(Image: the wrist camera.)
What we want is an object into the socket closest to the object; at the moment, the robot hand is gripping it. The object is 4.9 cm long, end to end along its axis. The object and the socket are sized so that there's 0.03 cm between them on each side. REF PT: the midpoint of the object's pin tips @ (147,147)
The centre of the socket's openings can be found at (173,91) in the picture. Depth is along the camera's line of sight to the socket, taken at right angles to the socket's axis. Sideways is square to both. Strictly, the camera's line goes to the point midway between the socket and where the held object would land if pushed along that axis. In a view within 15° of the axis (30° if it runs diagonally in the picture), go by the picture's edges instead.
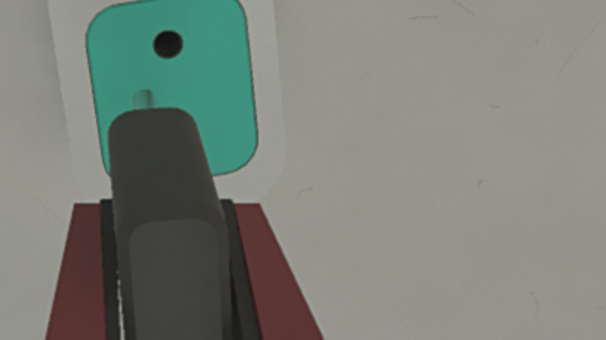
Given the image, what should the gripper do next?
Swing the object's back end 5° to the right, pivoting on its leading end. Roll it 3° anticlockwise, as seen from its back end. Shift the object 8.4 mm to the right and 4.2 mm nearer to the camera. Then guide it straight in.
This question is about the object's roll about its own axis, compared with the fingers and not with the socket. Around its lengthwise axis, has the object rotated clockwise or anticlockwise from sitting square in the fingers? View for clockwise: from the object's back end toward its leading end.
Anticlockwise
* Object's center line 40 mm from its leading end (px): (171,284)
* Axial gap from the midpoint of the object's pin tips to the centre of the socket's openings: 8.3 mm
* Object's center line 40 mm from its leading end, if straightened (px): (193,276)
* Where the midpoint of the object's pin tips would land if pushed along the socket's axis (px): (140,127)
